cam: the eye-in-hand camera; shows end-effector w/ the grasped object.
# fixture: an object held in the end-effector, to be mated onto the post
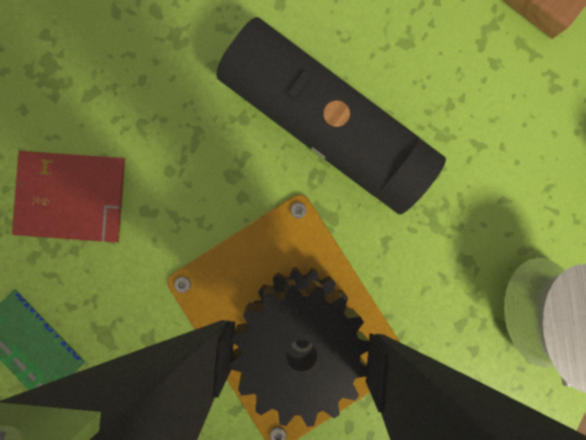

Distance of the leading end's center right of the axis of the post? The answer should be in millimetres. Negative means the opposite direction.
-1.2
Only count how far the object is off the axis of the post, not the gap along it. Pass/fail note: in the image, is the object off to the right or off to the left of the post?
Off to the left
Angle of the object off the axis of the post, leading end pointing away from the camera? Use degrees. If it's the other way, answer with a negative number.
0
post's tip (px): [302, 341]
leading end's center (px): [298, 343]
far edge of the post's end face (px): [303, 348]
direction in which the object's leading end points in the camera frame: [-0.06, 0.01, 1.00]
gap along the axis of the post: 3.1 mm
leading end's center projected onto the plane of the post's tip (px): [298, 340]
